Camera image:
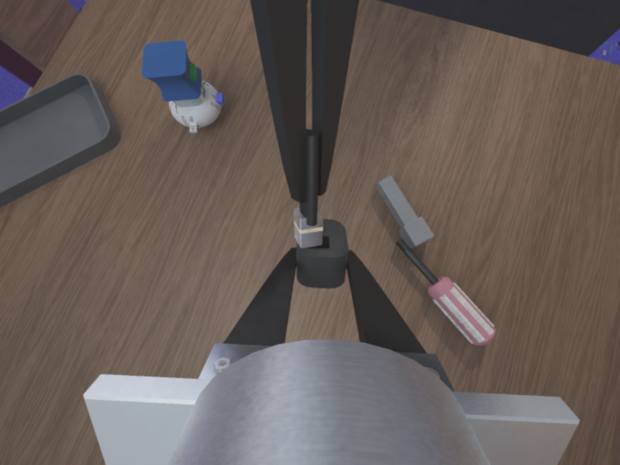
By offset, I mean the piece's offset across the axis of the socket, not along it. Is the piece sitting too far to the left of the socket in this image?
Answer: Yes

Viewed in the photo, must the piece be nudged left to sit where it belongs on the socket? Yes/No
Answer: No

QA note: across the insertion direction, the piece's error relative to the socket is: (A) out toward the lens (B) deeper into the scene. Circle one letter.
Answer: A

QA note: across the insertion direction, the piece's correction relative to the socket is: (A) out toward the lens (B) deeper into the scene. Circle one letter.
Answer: B

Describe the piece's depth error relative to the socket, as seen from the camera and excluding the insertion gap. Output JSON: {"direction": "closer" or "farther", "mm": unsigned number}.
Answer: {"direction": "closer", "mm": 5}

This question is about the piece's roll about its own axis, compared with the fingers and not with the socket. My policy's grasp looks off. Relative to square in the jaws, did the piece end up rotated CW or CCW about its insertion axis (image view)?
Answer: CW

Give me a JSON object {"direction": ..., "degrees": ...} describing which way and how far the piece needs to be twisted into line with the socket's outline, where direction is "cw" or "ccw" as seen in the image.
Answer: {"direction": "cw", "degrees": 19.2}

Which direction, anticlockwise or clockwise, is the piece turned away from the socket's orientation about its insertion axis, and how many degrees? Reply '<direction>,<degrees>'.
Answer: anticlockwise,19.2

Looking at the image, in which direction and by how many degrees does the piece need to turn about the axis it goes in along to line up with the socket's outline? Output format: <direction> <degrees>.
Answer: clockwise 19.2

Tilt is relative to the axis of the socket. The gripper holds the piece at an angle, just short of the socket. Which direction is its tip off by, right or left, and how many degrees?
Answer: Right, 1.7 degrees

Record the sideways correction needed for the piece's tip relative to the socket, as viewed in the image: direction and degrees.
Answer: Left, 1.7°
